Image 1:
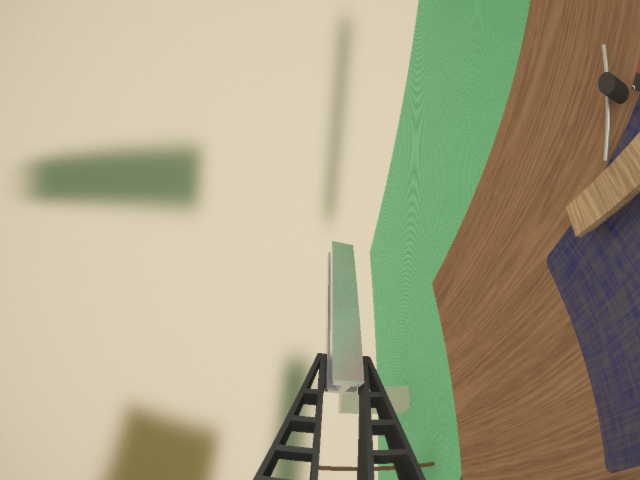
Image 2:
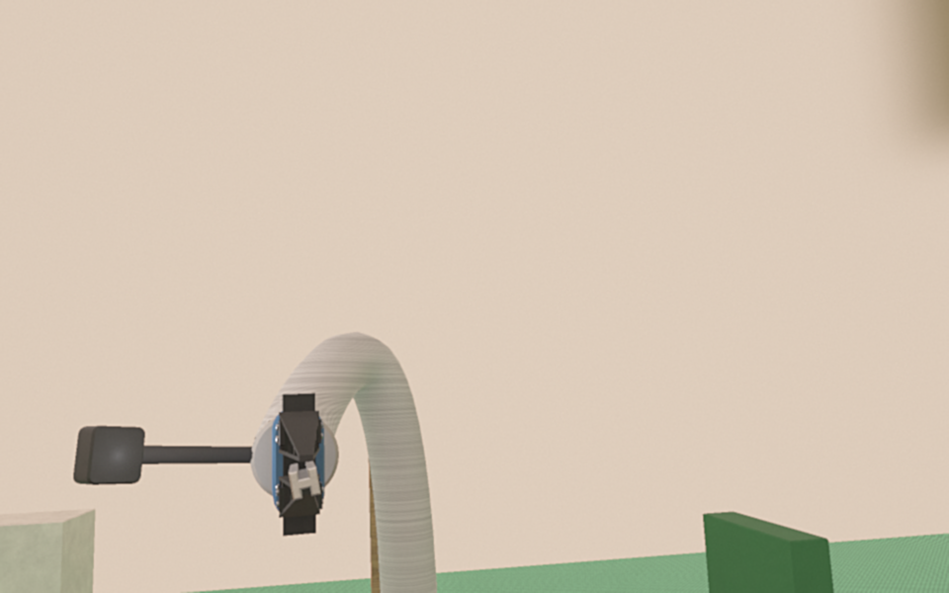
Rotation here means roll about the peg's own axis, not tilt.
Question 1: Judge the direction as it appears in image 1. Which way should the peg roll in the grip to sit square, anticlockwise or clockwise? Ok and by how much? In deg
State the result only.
Anticlockwise, 10 deg
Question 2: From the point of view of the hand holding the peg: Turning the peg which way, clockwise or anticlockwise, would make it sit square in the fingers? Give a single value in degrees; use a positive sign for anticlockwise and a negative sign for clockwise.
+10
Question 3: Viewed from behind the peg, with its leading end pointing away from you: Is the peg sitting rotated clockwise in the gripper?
Yes
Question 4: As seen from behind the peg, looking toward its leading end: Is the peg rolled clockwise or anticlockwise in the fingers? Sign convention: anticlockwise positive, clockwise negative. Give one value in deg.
-10
